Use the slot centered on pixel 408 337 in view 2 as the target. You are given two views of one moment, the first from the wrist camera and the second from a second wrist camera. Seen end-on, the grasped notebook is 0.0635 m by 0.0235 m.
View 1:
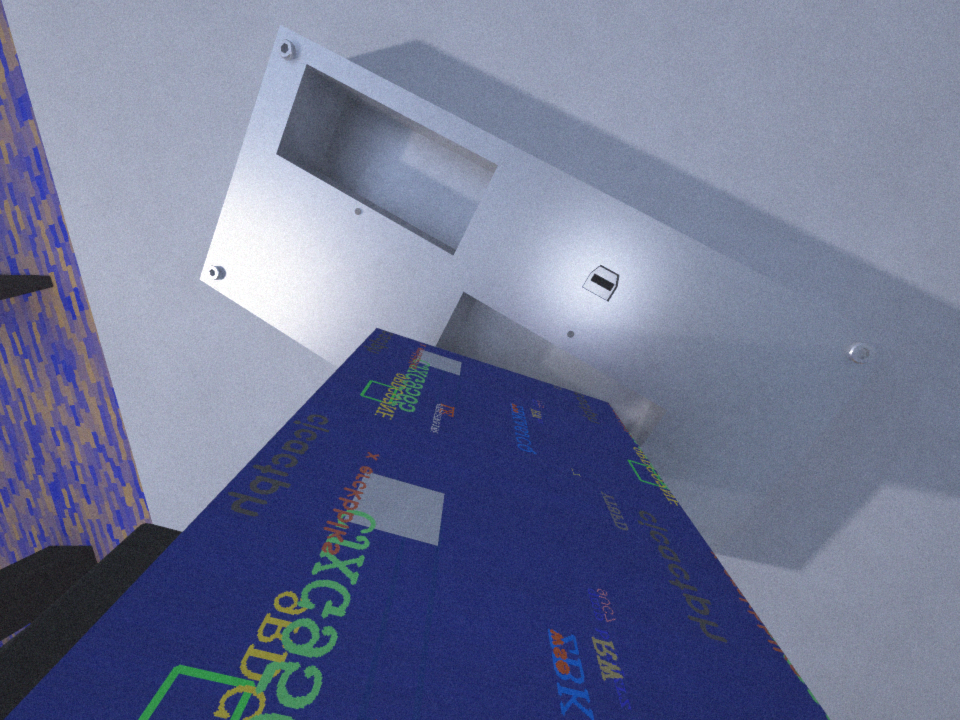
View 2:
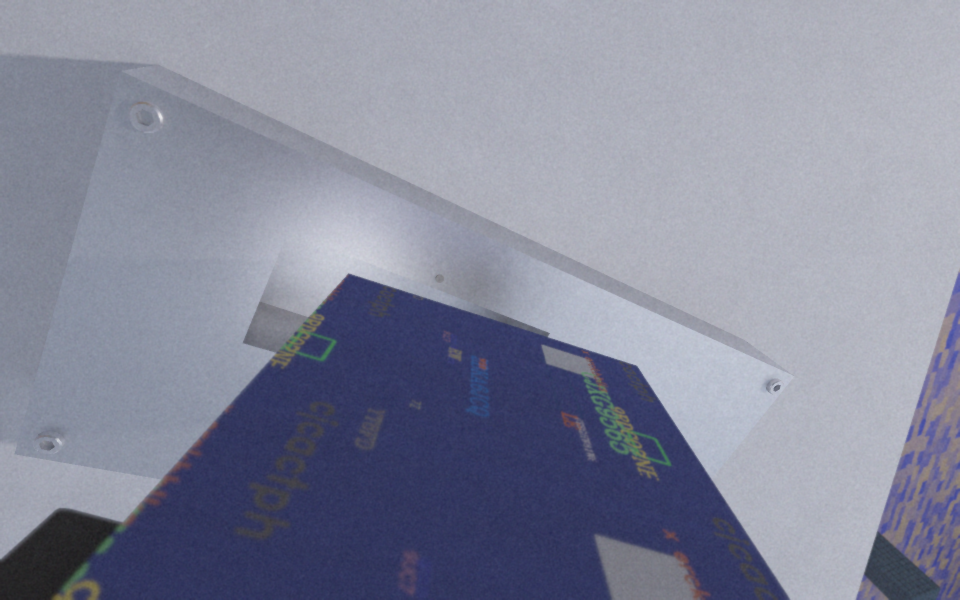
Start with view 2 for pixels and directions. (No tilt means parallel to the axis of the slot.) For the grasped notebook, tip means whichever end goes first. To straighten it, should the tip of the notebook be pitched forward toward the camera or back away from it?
The tip should be pitched forward toward the camera.
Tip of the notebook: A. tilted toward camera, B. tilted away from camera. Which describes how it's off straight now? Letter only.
B
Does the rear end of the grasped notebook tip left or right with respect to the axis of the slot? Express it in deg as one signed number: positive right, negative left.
-11.8
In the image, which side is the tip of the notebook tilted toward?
Right
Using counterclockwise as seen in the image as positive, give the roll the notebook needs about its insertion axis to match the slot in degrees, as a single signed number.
-8.9
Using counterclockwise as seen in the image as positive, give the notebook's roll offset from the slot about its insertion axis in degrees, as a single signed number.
8.9
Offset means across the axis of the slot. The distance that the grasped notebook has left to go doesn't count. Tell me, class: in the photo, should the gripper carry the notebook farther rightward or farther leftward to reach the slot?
It should carry it farther leftward.
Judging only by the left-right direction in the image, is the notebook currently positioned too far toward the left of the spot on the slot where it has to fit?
No
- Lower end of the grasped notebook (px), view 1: (481, 405)
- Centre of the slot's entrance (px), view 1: (537, 388)
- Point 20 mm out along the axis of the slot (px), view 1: (527, 406)
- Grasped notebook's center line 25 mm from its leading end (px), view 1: (481, 455)
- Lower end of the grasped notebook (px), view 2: (479, 369)
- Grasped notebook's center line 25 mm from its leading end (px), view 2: (478, 433)
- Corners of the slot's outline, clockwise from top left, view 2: (288, 232), (550, 333), (498, 416), (242, 343)
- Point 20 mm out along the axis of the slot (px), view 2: (421, 385)
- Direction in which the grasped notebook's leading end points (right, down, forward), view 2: [0.00, -0.32, 0.95]
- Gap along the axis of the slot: 19 mm
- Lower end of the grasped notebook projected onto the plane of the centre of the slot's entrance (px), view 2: (460, 327)
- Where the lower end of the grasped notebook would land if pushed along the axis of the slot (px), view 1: (496, 388)
